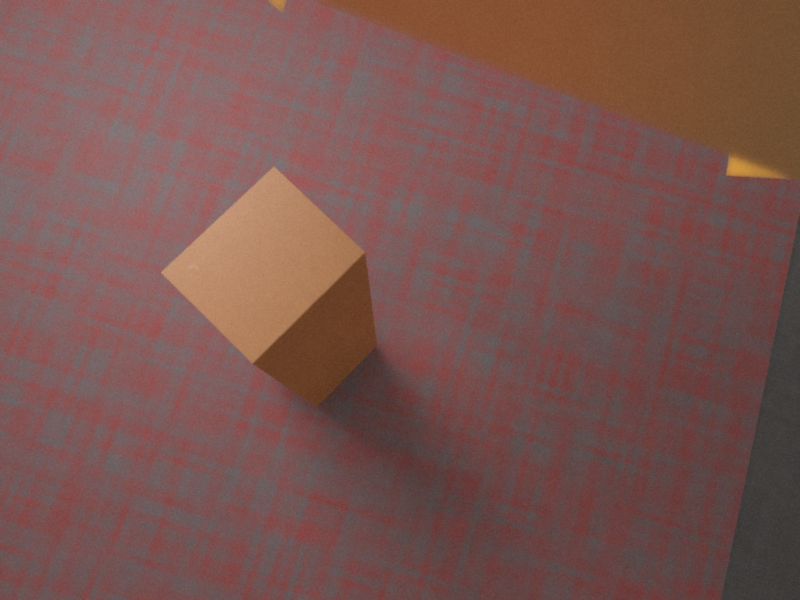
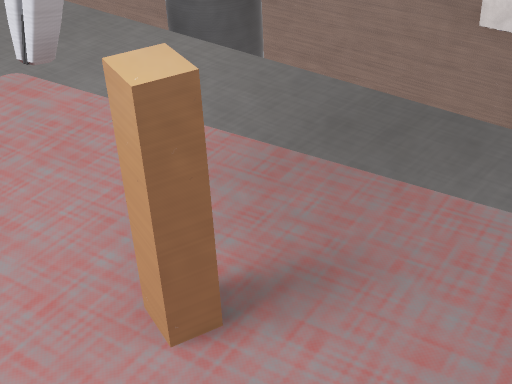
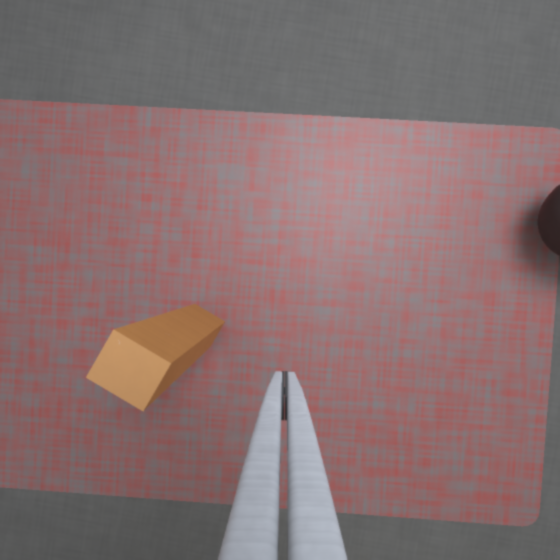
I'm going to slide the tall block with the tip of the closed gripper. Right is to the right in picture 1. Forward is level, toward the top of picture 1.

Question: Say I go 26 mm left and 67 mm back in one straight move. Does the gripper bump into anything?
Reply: Yes.
